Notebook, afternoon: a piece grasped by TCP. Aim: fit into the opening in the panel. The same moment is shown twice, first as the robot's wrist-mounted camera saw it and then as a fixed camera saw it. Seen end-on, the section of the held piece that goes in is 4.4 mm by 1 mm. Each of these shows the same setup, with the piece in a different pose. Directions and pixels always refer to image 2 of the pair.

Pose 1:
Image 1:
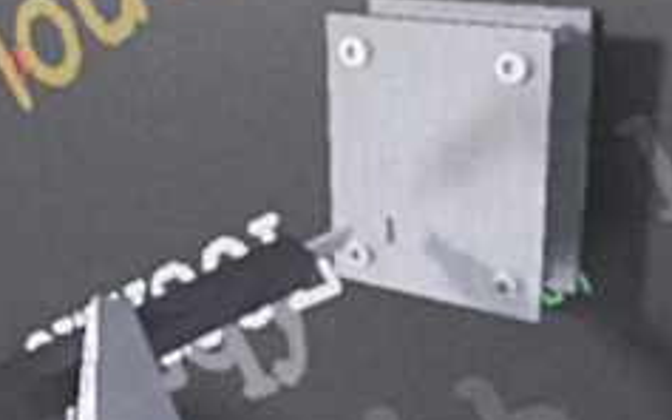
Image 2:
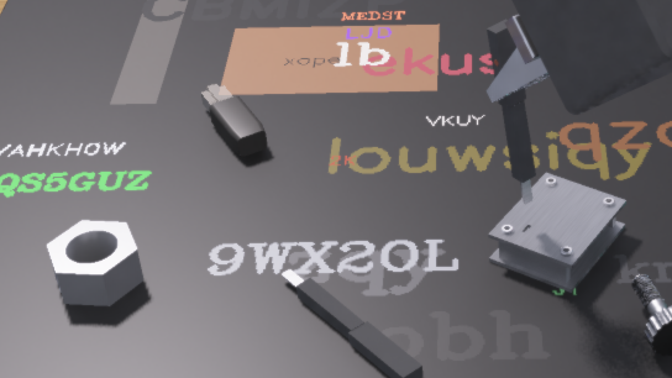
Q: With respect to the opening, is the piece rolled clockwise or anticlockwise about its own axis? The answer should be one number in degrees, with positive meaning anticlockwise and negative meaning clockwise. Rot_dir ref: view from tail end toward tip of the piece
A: -20

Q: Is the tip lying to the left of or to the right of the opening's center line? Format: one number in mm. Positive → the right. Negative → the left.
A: 0.7

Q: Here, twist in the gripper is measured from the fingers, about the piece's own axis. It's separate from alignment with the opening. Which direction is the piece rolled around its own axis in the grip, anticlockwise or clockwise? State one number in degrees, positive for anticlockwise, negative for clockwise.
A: 0

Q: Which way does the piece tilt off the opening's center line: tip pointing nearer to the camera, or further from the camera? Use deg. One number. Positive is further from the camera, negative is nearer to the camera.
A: -3
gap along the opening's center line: 11.0 mm

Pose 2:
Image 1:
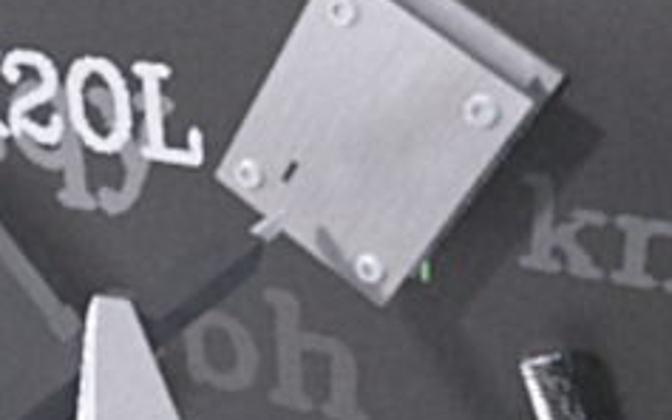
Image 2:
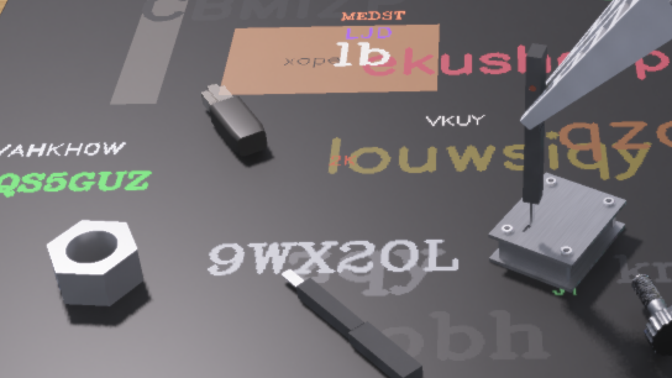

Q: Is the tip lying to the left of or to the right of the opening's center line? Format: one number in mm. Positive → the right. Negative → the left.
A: 2.2

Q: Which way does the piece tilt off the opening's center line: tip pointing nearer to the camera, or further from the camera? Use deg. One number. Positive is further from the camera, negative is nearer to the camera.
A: -1
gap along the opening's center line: 7.3 mm

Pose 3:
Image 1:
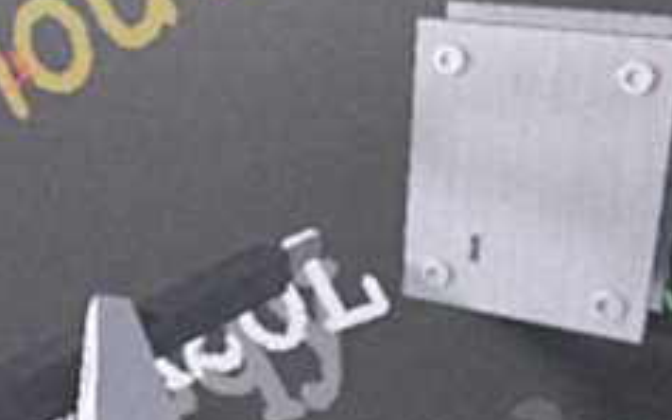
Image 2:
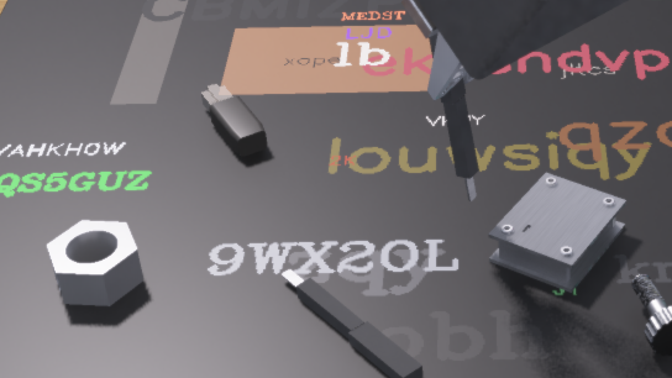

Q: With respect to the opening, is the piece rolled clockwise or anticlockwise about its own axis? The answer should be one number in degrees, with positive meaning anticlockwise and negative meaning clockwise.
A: -1

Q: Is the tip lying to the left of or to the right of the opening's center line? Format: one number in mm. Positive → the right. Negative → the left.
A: -21.7

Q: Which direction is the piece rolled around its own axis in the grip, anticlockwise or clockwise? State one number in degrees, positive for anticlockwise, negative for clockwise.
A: 17

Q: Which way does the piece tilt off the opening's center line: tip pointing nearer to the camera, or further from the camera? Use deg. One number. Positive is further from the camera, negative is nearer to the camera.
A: -6
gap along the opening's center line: 6.4 mm

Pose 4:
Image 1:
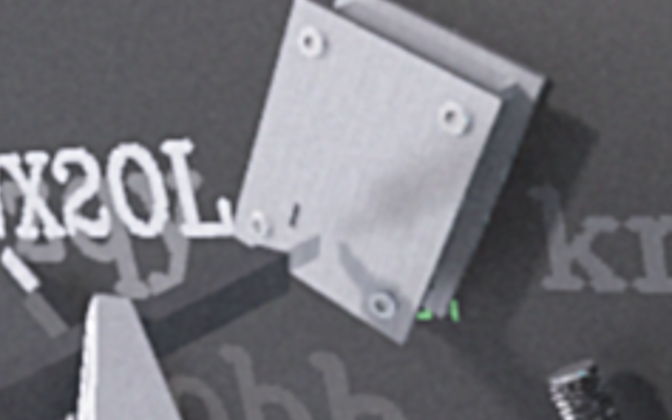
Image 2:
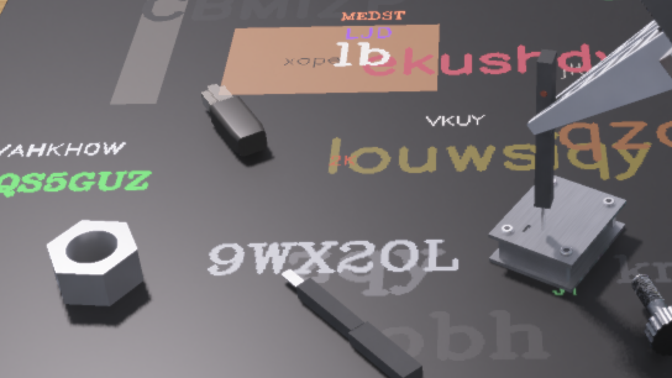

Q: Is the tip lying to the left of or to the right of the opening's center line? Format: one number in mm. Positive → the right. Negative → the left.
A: 6.7

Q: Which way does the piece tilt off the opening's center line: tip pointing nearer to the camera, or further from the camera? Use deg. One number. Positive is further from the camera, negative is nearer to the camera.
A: -1
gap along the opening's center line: 3.4 mm

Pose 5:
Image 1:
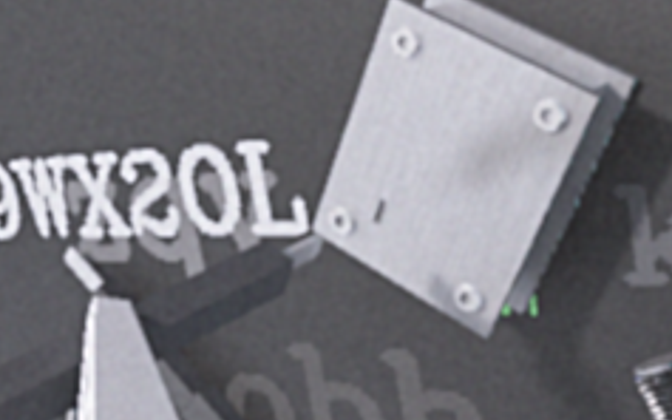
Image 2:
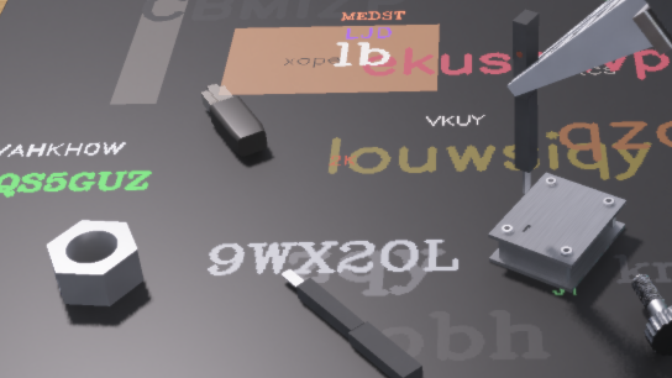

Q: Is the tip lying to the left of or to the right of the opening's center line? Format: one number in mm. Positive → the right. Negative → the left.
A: 0.0

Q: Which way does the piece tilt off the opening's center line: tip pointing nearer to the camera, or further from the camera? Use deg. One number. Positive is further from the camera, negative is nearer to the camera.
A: 0
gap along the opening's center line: 19.0 mm
